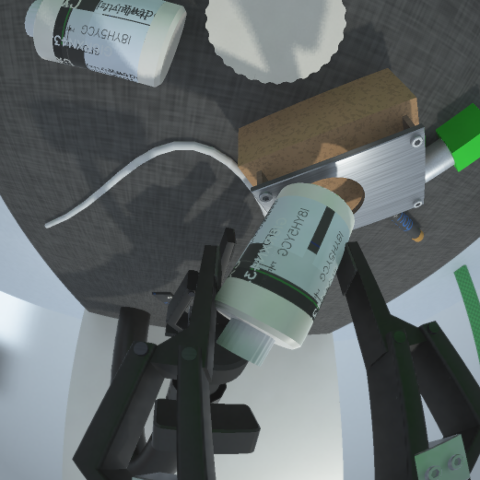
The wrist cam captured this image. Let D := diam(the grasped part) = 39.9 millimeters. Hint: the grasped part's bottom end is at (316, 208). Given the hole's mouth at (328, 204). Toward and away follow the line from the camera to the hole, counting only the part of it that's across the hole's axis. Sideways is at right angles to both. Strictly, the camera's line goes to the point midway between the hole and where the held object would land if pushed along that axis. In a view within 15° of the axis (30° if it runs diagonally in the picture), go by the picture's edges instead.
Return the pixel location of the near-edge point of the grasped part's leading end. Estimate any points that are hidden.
(311, 183)
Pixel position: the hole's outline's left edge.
(291, 213)
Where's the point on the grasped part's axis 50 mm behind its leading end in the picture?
(270, 300)
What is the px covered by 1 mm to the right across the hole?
1.8
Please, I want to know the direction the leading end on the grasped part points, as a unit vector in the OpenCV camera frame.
[0.50, -0.70, 0.51]
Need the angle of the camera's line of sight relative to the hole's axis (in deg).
54°
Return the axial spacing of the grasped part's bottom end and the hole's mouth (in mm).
9.4 mm
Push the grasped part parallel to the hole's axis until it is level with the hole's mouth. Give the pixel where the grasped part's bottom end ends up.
(313, 194)
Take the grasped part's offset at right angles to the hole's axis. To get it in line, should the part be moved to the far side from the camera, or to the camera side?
To the far side from the camera, 11.4 mm.
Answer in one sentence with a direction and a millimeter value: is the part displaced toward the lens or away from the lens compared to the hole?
It is displaced 11.4 mm toward the lens.
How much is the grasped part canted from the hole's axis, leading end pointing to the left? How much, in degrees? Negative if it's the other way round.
-31
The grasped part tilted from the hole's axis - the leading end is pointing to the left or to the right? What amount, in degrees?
Right, 31°
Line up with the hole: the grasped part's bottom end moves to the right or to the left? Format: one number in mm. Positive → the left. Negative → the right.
-6.2
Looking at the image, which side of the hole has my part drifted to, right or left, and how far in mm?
Left, 6.2 mm
